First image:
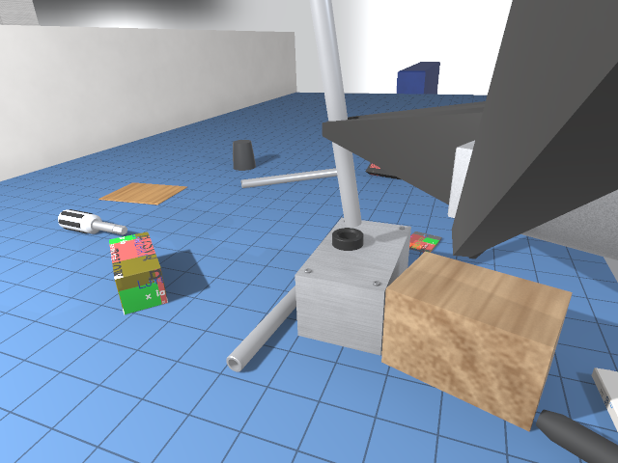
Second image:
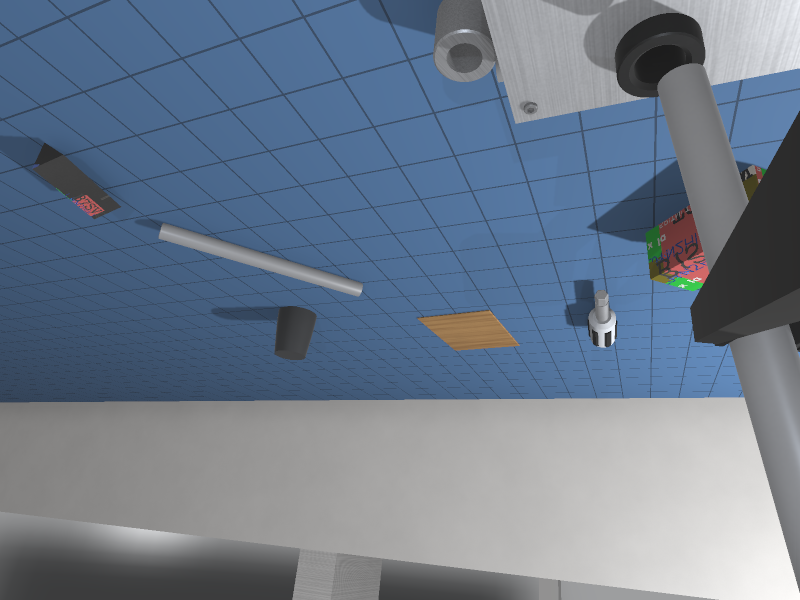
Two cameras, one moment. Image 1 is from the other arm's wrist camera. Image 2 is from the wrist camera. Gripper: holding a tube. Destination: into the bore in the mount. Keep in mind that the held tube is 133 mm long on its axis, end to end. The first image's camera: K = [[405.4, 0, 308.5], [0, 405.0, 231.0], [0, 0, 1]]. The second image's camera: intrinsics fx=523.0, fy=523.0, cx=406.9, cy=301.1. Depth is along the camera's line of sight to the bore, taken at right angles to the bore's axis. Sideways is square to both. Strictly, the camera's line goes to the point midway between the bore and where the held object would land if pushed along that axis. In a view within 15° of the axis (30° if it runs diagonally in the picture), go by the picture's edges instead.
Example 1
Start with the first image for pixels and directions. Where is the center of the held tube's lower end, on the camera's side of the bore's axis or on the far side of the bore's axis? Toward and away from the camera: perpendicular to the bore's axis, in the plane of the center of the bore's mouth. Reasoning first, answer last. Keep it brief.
The first image: leading end at (353, 223), bore at (347, 234)
The second image: leading end at (681, 80), bore at (659, 68)
Let g be the gap along the axis, d the offset away from the first image's camera, and s the offset to the right in the first image
s ≈ 3.3 mm
In the first image it looks 6.7 mm out along the axis: 0.9 g + 0.43 d = 6.7
In the second image it looks 3.9 mm across the axis (right is positive): -0.99 d - 0.15 s = 3.9
Solving: g = 9.6 mm, d = -4.4 mm
Final answer: Camera's side
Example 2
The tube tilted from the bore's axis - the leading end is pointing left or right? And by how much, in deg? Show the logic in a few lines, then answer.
Leading end at (353, 223)
50 mm back along its center line: (341, 143)
If it were straight, that would be at (355, 140)
The difference has a component of 13.3 px left
At about 1.82 px/mm, that's 13.3 / 1.82 = 7.3 mm
Its back end leans asin(7.3 / 50) = 8° that way, so its leading end points right
Final answer: 8 degrees right
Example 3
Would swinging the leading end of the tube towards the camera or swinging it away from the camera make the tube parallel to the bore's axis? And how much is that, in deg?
5 degrees towards
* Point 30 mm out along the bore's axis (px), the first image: (348, 188)
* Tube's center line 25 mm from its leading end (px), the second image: (709, 173)
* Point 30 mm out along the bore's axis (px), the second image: (673, 166)
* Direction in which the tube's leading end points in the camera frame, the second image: [-0.06, -0.94, 0.34]
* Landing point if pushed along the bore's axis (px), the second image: (676, 50)
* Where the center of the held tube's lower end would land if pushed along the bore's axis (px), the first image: (353, 237)
